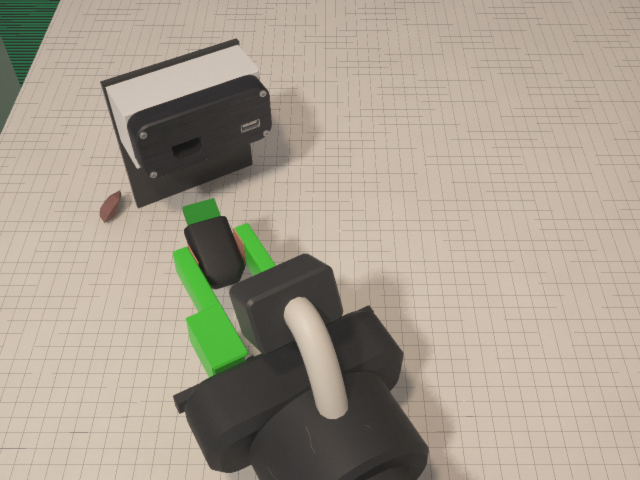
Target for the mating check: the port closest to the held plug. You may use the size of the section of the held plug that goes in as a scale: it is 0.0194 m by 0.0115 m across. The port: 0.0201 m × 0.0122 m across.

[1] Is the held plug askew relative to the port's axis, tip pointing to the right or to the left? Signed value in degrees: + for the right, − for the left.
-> +11
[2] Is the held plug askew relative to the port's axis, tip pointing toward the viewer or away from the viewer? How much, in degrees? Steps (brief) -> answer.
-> If it were straight, the held plug would be seen about 48° from end-on
It's seen about 66° from end-on
Its rear end leans 66 - 48 = 18° away from the viewer, so its tip points toward the viewer
So: Toward, 18°
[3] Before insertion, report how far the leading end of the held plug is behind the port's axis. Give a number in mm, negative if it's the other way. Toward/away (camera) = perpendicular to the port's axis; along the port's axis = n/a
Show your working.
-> Tip at x=198, y=206, port at x=187, y=148
Gap along the axis ≈ 44.5 mm
Pushed straight in, it lands at x=170, y=161
Its miss has a component of 2.0 px away from the viewer
Scale that way ≈ 1.18 px/mm
Offset = 2.0 / 1.18 = 1.7 mm
So: +1.7
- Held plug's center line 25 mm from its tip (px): x=211, y=242
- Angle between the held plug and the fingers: 19°
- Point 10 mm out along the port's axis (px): x=194, y=158
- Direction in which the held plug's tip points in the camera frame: [-0.37, -0.87, 0.31]
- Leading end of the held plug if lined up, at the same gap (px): x=216, y=192
